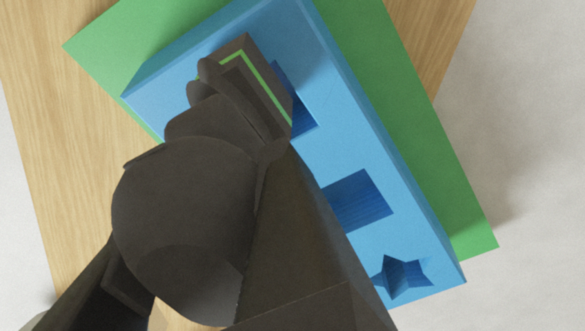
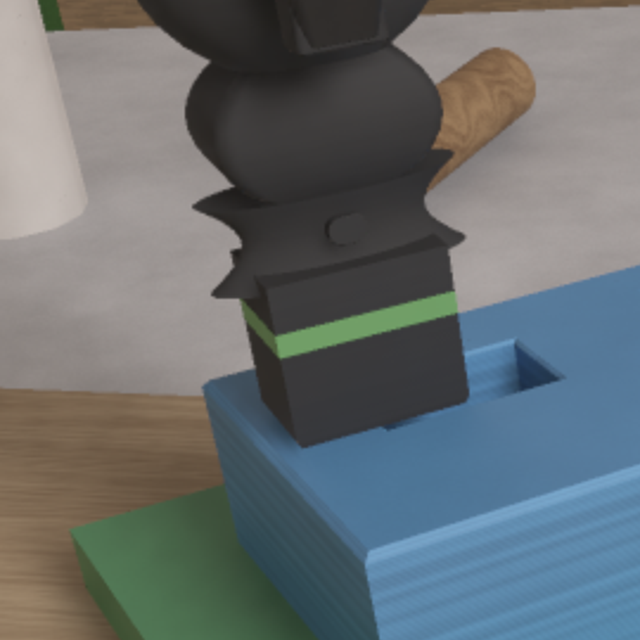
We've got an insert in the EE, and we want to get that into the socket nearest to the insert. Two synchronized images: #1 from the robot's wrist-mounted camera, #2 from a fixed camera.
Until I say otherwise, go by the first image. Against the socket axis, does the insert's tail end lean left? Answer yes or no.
Yes

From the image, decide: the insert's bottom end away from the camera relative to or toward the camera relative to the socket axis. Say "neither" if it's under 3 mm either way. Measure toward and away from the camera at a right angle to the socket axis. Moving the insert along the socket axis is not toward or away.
Toward

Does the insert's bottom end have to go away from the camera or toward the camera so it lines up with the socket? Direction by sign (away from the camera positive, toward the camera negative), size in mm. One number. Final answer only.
12.5

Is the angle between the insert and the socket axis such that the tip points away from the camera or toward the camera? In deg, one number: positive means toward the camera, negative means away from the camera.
1.3

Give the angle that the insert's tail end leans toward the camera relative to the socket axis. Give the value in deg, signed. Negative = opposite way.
-1.3

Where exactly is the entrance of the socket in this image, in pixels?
[275, 107]

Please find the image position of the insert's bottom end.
[250, 76]

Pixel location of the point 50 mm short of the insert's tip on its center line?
[233, 155]

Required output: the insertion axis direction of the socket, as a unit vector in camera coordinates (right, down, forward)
[-0.01, -0.60, 0.80]

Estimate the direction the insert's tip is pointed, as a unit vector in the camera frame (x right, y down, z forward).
[0.02, -0.62, 0.79]

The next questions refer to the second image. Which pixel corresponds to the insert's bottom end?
[367, 405]

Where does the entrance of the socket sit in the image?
[453, 382]

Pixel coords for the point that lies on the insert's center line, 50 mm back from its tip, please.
[318, 132]

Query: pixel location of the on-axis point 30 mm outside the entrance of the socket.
[427, 224]

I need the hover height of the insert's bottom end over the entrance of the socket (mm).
0.5 mm

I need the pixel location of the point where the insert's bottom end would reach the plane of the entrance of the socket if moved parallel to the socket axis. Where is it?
[367, 408]

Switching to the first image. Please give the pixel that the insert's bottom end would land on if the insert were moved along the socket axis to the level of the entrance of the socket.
[251, 76]
